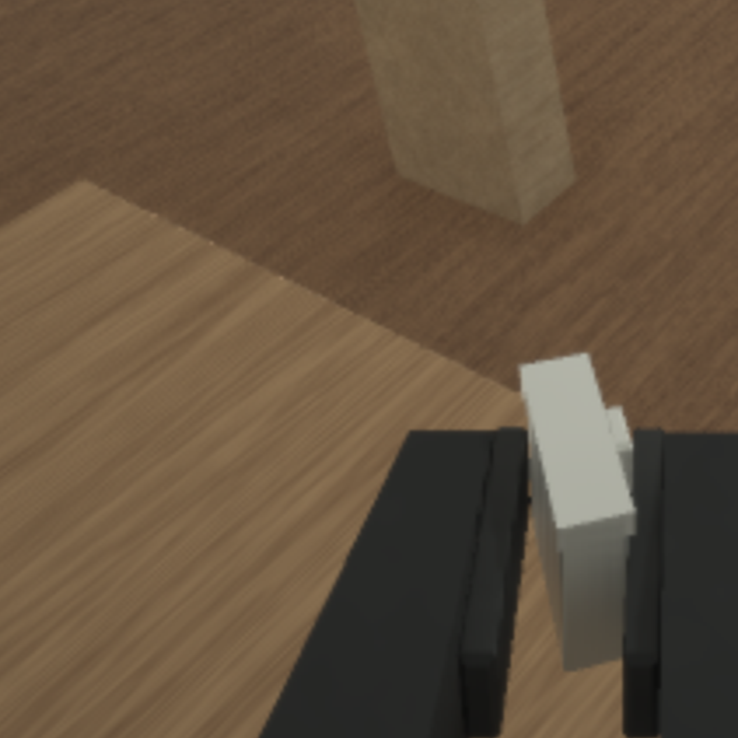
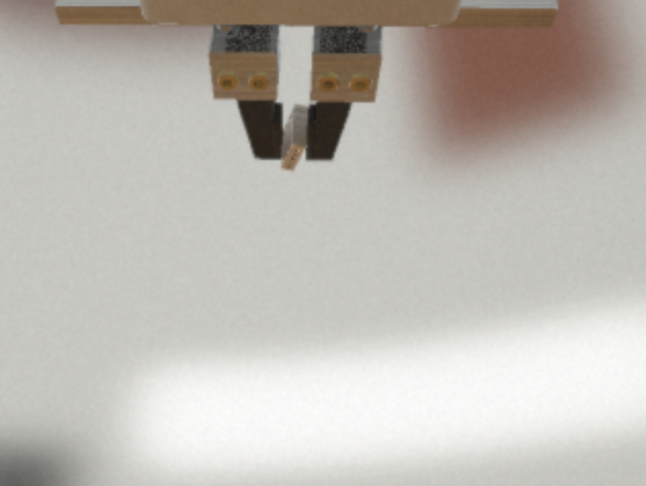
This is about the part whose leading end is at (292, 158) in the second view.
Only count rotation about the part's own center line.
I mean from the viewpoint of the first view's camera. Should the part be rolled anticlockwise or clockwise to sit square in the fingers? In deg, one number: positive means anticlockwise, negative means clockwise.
-16

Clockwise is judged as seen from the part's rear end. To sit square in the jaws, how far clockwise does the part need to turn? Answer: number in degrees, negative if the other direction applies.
+16
